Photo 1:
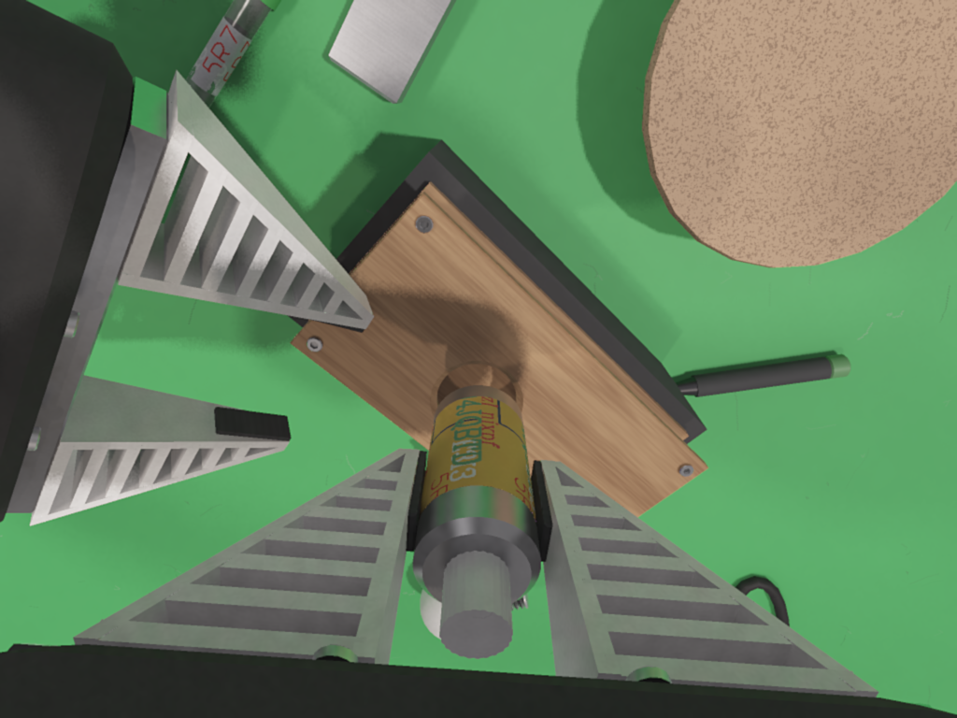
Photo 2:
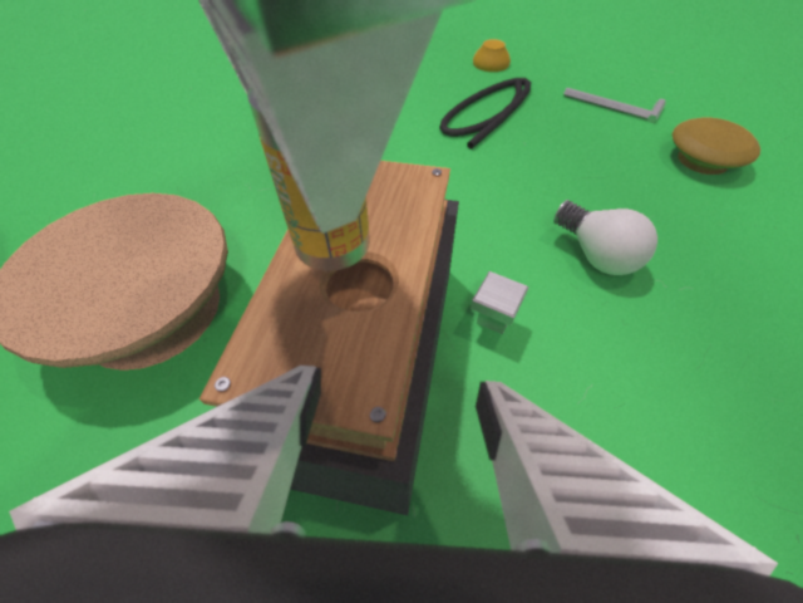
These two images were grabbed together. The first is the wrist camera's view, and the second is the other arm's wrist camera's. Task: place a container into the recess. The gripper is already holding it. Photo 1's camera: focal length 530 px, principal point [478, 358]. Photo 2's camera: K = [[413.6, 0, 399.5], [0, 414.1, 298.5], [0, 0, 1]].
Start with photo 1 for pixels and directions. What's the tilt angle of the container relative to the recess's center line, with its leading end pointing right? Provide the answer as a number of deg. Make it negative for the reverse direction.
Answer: 0
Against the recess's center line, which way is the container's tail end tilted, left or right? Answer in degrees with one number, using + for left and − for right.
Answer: 0
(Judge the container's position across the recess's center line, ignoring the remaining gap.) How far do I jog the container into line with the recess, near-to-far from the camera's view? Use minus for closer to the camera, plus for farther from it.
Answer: +7 mm
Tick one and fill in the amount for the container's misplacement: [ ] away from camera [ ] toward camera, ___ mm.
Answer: Toward camera, 7 mm
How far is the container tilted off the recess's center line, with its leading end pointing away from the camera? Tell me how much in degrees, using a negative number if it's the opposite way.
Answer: 0
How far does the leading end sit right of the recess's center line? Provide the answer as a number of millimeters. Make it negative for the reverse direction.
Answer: 1
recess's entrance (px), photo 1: [476, 402]
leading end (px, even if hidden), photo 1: [478, 420]
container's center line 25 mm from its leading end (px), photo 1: [477, 480]
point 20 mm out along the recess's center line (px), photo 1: [476, 439]
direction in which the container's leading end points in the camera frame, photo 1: [0.01, -0.44, 0.90]
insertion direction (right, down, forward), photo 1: [0.01, -0.44, 0.90]
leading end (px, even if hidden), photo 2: [333, 246]
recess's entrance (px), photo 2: [359, 280]
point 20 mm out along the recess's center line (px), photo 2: [353, 241]
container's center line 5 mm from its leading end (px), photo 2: [331, 235]
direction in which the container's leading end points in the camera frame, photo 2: [0.01, 0.60, 0.80]
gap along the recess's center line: 21 mm
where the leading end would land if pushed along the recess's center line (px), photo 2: [341, 287]
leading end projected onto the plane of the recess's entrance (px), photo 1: [478, 383]
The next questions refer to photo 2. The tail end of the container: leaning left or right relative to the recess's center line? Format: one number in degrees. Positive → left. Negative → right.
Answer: 0
